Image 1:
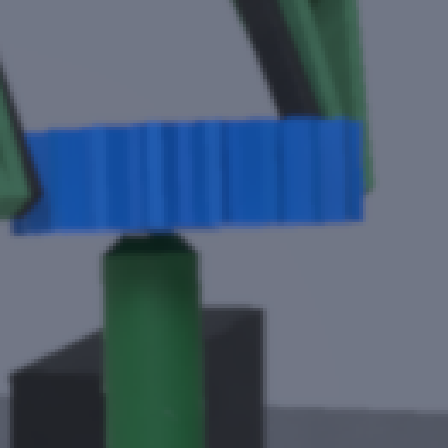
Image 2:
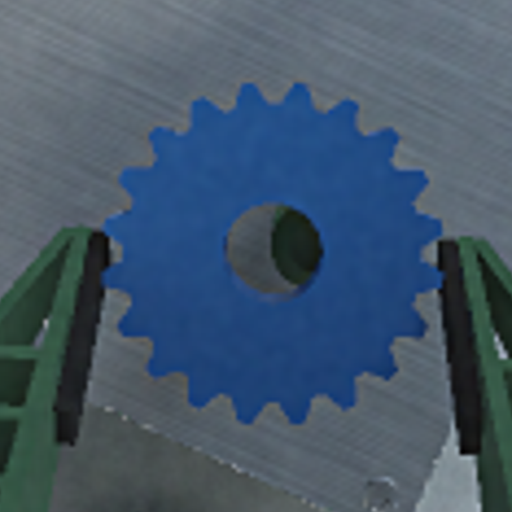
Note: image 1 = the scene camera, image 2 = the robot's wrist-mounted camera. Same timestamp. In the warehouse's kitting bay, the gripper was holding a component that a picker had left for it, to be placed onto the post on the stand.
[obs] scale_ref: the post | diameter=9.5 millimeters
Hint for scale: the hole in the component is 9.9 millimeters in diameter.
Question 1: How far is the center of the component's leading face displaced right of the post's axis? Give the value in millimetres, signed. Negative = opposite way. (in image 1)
3.6
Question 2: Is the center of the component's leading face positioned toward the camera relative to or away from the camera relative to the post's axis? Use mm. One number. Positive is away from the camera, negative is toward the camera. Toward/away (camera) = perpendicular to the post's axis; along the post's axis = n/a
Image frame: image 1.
2.5
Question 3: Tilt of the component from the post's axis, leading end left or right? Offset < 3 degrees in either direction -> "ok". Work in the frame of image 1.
ok
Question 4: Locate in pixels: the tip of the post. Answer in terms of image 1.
(149, 233)
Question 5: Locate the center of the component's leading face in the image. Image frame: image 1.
(186, 228)
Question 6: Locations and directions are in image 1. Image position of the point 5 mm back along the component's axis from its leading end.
(185, 176)
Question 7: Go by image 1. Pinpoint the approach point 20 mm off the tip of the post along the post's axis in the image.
(143, 23)
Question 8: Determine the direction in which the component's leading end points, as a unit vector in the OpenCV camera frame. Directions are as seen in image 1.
[0.04, 1.00, 0.06]
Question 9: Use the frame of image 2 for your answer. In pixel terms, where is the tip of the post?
(315, 247)
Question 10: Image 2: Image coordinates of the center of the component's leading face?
(273, 246)
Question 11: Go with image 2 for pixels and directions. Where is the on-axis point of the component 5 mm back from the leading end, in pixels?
(273, 249)
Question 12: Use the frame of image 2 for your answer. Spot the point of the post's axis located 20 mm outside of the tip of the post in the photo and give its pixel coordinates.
(319, 261)
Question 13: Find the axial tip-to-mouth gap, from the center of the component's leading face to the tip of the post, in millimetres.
0.4
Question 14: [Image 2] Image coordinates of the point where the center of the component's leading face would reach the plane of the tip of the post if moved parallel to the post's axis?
(274, 246)
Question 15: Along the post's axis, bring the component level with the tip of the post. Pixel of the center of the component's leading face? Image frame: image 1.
(186, 232)
